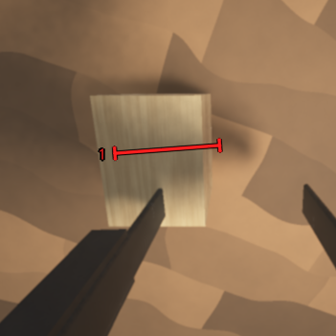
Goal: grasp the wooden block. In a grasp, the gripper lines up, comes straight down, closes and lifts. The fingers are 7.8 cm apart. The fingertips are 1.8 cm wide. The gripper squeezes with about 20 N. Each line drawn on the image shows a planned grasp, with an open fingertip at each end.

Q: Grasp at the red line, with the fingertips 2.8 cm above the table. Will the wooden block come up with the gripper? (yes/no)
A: yes
